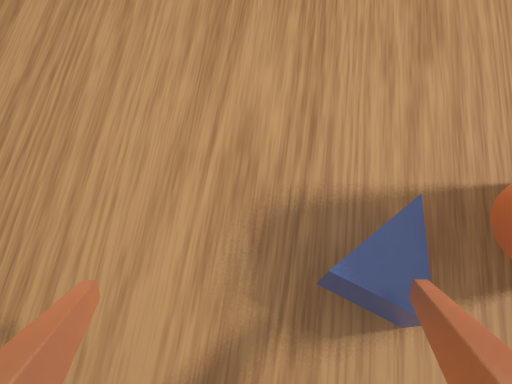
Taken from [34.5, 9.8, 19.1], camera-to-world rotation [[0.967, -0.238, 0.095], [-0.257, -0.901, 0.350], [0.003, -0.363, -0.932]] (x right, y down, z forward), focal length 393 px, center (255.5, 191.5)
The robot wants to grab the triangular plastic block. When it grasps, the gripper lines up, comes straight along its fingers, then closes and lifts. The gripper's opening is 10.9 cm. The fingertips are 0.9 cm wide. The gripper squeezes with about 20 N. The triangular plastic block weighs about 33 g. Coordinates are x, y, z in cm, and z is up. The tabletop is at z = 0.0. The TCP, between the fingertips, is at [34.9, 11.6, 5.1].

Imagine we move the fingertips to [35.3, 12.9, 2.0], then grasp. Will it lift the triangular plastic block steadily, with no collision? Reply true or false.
false

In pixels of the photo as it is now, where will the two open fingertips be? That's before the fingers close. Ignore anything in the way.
[128, 266] and [380, 266]

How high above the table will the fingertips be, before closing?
2.0 cm
